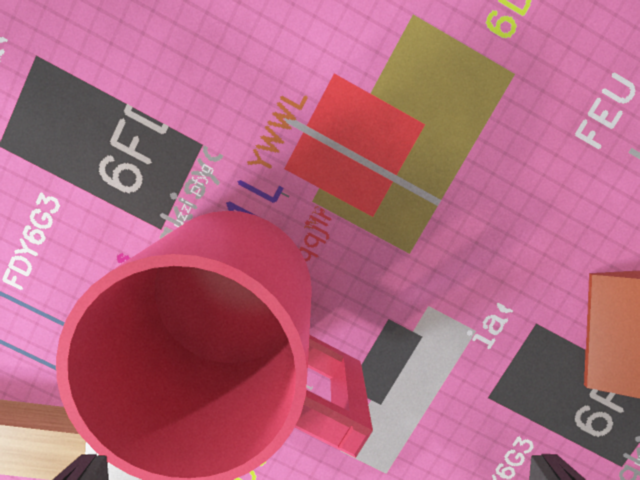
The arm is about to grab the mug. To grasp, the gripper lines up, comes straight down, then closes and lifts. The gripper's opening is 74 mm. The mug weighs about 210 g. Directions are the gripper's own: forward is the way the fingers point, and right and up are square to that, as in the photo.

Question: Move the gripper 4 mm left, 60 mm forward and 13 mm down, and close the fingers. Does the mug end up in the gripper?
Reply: No

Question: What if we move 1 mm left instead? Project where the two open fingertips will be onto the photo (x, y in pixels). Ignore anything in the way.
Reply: [106, 472] and [525, 472]

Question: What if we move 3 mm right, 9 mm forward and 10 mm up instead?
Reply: [140, 399] and [531, 399]

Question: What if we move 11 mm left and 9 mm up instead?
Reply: [41, 424] and [469, 424]

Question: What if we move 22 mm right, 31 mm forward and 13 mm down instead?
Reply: [255, 439] and [563, 439]

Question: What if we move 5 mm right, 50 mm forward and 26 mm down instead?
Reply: [203, 444] and [468, 444]
